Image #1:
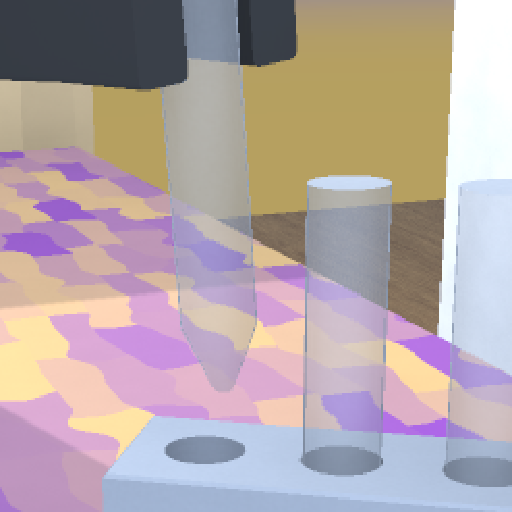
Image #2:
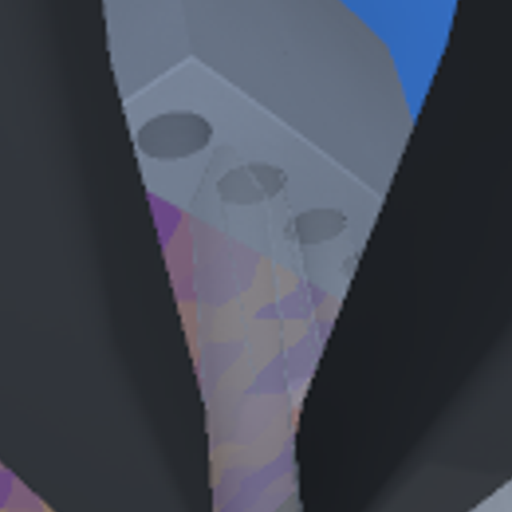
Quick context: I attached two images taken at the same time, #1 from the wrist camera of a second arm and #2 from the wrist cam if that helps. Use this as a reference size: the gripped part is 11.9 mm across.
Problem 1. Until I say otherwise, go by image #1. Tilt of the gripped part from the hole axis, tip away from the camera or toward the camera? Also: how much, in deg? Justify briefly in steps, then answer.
If it were straight, the gripped part would be seen about 72° from end-on
It's seen about 69° from end-on
Its rear end leans 72 - 69 = 3° toward the camera, so its tip points away from the camera
Answer: Away, 3°
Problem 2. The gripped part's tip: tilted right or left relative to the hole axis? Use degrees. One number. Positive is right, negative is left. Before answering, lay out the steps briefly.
Tip at [223, 389]
50 mm back along its center line: [199, 67]
If it were straight, that would be at [223, 63]
The difference has a component of 23.3 px left
At about 6.86 px/mm, that's 23.3 / 6.86 = 3.4 mm
Its rear end leans asin(3.4 / 50) = 4° that way, so its tip points right
Answer: 4
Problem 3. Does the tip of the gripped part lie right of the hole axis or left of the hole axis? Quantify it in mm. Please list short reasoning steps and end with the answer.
Tip at [223, 389], hole at [204, 449]
Gap along the axis ≈ 7.3 mm
Pushed straight in, it lands at [223, 432]
Its miss has a component of 19.3 px right
Scale that way ≈ 6.35 px/mm
Offset = 19.3 / 6.35 = 3.0 mm
Answer: Right, 3.0 mm
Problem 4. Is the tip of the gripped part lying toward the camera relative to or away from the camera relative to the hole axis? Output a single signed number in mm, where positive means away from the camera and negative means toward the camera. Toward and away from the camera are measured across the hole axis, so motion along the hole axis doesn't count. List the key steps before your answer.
Image #1: tip at [223, 389], hole at [204, 449]
Image #2: tip at [224, 149], hole at [174, 136]
Let g be the gap along the axis, d the offset away from image #1's camera, and s the offset to the right in image #1
s ≈ 3.0 mm
In image #1 it looks 9.5 mm out along the axis: 0.94 g + 0.35 d = 9.5
In image #2 it looks 3.4 mm out along the axis: 0.78 g - 0.46 d + 0.42 s = 3.4
Solving: g = 7.3 mm, d = 7.7 mm
Answer: 7.7
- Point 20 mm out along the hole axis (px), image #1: [203, 324]
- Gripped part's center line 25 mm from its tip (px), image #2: [236, 284]
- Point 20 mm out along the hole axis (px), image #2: [190, 235]
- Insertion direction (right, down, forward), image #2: [-0.16, -0.94, 0.29]
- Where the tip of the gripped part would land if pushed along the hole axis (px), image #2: [217, 115]
